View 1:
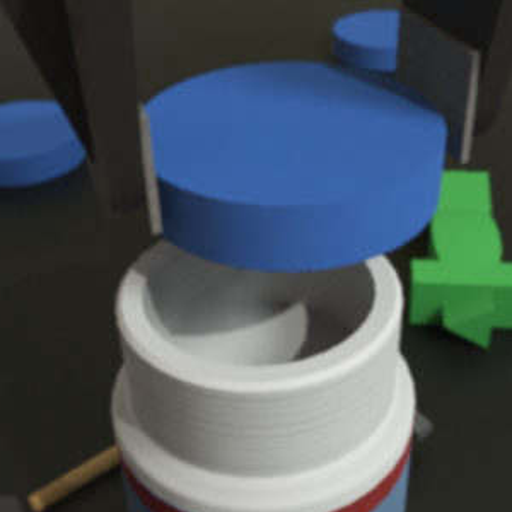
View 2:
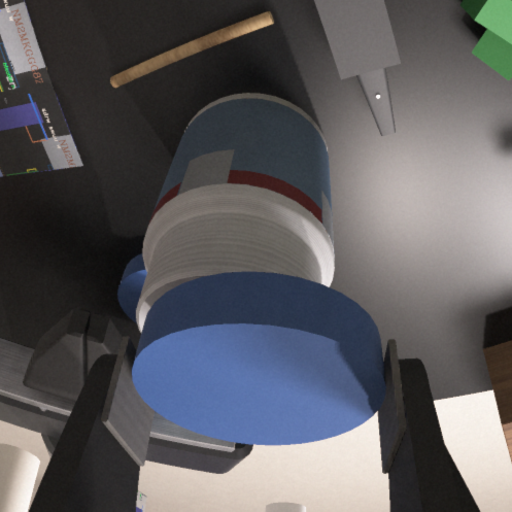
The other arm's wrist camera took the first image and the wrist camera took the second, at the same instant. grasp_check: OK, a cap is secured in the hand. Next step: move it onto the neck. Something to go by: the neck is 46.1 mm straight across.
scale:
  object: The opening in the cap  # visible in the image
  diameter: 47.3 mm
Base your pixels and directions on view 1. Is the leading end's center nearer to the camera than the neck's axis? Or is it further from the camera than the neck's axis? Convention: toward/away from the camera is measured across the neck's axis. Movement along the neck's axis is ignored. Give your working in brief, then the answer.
View 1: leading end at x=288, y=184, neck at x=258, y=286
View 2: leading end at x=261, y=350, neck at x=227, y=336
Let g be the gap along the axis, d the offset away from view 1's camera, and s the offset to the right in view 1
s ≈ 5.4 mm
In view 1 it looks 16.8 mm out along the axis: 0.79 g + 0.61 d - 0.02 s = 16.8
In view 2 it looks 2.0 mm out along the axis: 0.83 g - 0.56 d + 0.08 s = 2.0
Solving: g = 11.0 mm, d = 13.5 mm
So: further

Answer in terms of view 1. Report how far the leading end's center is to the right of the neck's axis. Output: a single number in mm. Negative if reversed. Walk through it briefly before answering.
Leading end at x=288, y=184, neck at x=258, y=286
Gap along the axis ≈ 11.0 mm
Pushed straight on, it lands at x=289, y=239
Its miss has a component of 31.9 px to the right
Scale that way ≈ 5.94 px/mm
Offset = 31.9 / 5.94 = 5.4 mm
So: 5.4

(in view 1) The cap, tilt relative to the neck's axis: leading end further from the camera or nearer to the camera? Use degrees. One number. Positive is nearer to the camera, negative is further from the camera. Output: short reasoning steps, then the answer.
Leading end at x=288, y=184
10 mm back along its center line: x=288, y=131
If it were straight, that would be at x=288, y=131
The difference has a component of 0.0 px nearer to the camera
At about 2.85 px/mm, that's 0.0 / 2.85 = 0.0 mm
Its back end leans asin(0.0 / 10) = 0° that way
So: 0
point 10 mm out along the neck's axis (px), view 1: x=256, y=235
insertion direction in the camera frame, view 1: [0.02, 0.82, 0.57]
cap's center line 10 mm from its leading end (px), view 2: x=258, y=392
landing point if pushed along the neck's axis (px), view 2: x=264, y=309

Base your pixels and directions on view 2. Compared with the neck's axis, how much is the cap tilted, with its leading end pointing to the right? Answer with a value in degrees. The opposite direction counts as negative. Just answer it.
0

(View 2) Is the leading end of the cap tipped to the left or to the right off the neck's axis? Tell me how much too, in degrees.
0°

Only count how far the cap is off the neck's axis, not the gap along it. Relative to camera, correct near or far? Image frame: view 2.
Far
